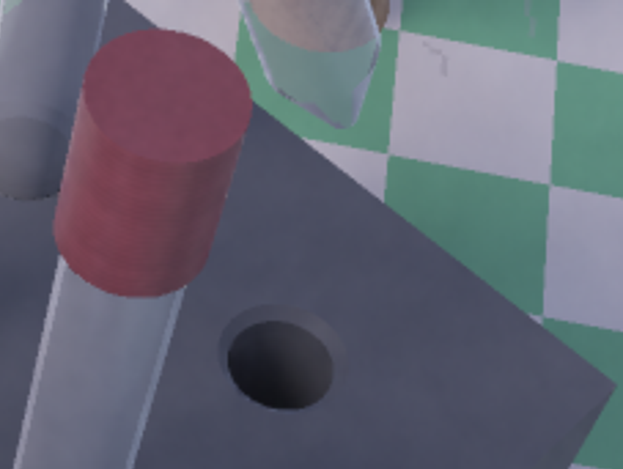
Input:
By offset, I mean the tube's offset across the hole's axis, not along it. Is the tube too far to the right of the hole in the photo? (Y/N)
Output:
N

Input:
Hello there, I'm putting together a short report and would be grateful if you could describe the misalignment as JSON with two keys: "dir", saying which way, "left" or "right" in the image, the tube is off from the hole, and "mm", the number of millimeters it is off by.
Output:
{"dir": "left", "mm": 2}

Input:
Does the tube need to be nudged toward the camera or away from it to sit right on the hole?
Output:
Toward it

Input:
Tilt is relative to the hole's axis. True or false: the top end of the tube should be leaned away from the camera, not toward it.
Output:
True

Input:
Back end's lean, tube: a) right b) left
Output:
b

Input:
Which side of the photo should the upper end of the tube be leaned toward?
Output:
The right.

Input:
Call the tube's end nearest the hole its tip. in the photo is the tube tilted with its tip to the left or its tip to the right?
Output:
right
